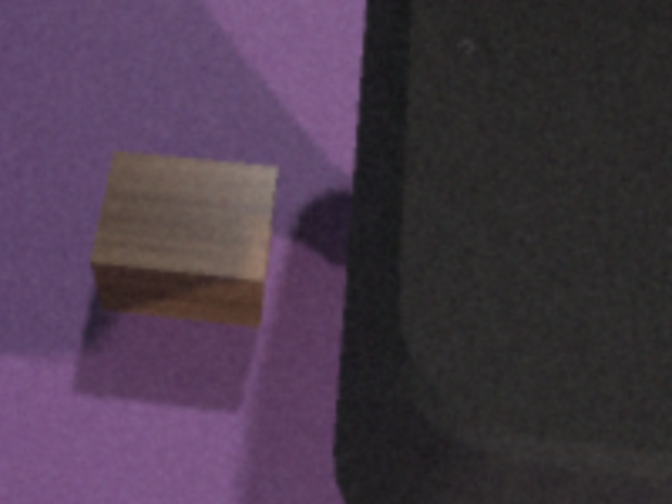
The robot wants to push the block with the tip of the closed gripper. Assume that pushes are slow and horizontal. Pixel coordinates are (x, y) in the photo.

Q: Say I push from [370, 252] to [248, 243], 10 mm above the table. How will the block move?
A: It slides along with almost no turn.
